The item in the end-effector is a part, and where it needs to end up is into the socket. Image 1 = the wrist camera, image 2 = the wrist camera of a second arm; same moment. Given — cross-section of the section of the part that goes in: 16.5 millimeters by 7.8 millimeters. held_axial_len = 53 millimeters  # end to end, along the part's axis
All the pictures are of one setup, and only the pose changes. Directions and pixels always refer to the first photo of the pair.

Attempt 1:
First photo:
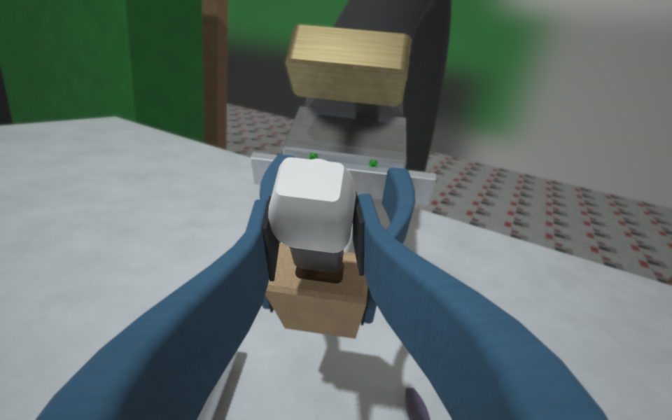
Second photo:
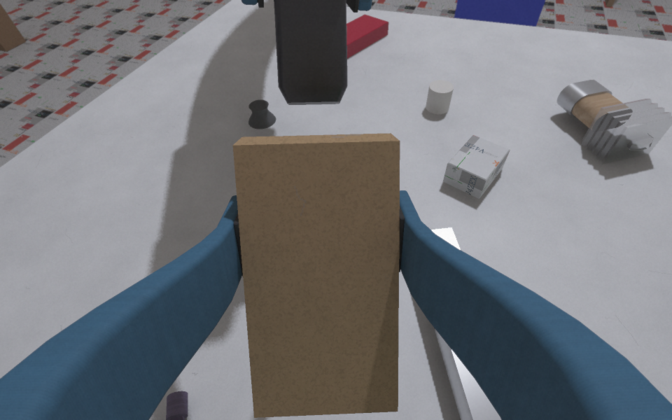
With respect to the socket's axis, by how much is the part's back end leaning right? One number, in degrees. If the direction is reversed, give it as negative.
0
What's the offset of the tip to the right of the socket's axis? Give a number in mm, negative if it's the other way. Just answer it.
-0.1
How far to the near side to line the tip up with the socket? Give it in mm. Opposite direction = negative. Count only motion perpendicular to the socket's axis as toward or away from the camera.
-0.1
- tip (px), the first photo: x=319, y=262
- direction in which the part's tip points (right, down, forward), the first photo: [0.00, 0.48, 0.88]
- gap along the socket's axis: 7.7 mm

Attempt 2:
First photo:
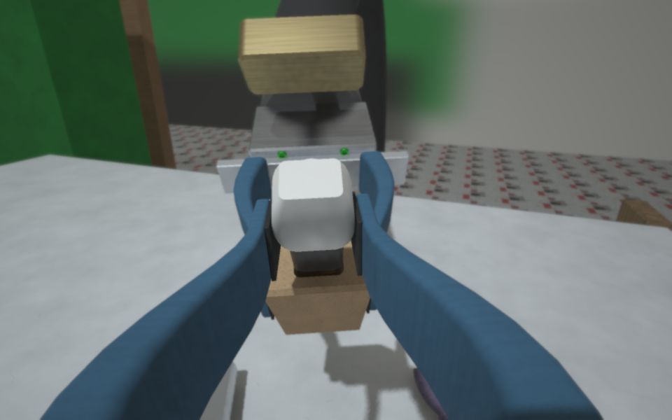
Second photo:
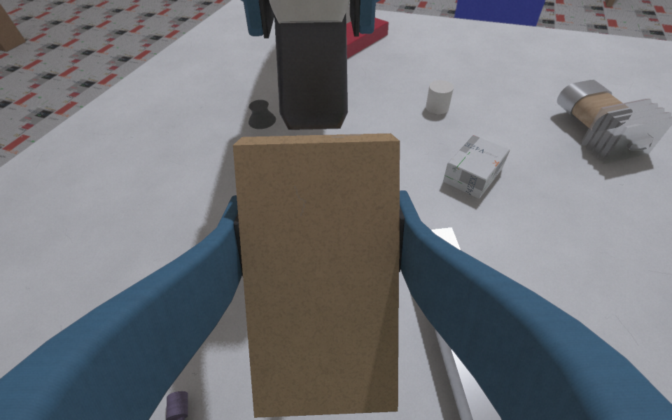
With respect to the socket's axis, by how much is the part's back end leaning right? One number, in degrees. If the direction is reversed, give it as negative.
0
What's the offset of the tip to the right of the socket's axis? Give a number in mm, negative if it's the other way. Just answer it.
0.0
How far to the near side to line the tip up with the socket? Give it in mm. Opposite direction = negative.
0.0
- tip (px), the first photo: x=318, y=262
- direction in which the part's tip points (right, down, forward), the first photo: [-0.01, 0.48, 0.88]
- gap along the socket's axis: 1.5 mm
